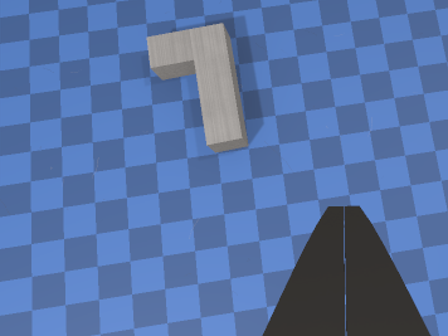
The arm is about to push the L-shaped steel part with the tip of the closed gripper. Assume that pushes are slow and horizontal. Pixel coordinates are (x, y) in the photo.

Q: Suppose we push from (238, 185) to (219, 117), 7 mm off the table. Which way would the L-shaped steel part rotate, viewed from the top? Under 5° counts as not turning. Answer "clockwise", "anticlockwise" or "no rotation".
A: no rotation
